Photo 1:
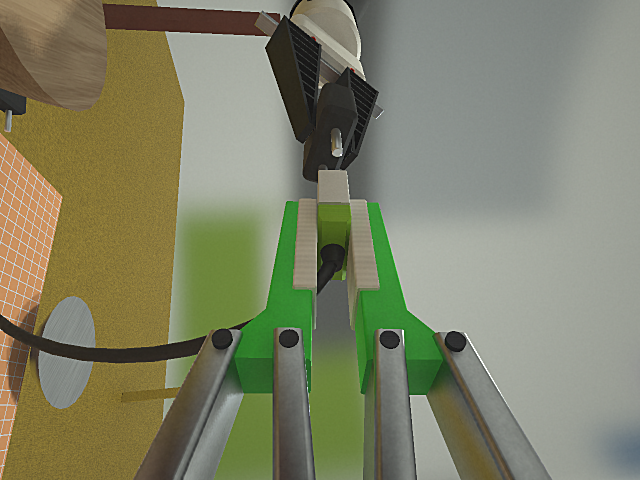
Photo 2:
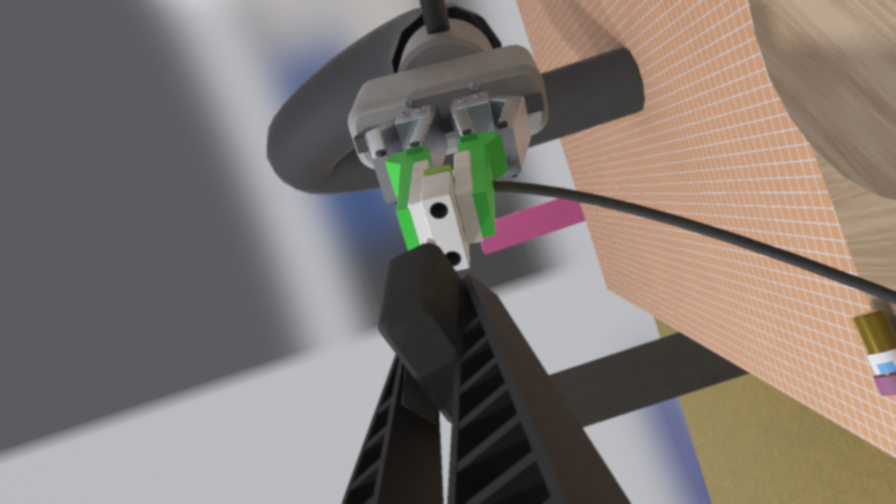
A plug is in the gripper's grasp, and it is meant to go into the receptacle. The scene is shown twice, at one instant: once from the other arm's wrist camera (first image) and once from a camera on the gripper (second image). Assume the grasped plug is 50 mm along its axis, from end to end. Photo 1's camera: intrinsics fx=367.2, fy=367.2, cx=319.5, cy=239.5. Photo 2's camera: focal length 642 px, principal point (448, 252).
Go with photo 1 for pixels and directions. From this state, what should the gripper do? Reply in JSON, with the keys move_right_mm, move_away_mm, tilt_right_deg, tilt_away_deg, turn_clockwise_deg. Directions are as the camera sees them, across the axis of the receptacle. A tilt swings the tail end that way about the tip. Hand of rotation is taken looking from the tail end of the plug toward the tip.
{"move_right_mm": -0.1, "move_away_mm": 0.3, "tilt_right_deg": 0, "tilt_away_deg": 0, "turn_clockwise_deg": 16}
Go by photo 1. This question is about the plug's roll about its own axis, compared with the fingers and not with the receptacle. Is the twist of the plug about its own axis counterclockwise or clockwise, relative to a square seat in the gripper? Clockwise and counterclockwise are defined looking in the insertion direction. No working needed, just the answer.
Clockwise
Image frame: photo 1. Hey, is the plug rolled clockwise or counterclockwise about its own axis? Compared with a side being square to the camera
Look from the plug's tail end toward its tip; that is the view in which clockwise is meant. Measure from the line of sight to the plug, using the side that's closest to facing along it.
Counterclockwise
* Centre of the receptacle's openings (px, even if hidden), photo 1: (330, 203)
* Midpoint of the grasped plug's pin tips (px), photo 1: (330, 172)
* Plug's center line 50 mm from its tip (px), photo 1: (327, 120)
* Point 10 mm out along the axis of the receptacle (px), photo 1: (330, 188)
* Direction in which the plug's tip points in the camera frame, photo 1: [0.01, 0.67, -0.74]
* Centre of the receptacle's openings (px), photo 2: (445, 235)
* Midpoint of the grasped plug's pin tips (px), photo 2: (444, 267)
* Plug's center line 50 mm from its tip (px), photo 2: (443, 372)
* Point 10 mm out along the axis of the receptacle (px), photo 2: (445, 249)
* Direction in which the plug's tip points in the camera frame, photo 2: [0.00, -0.49, 0.87]
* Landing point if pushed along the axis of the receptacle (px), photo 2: (445, 234)
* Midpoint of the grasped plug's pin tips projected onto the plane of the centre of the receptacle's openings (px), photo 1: (331, 202)
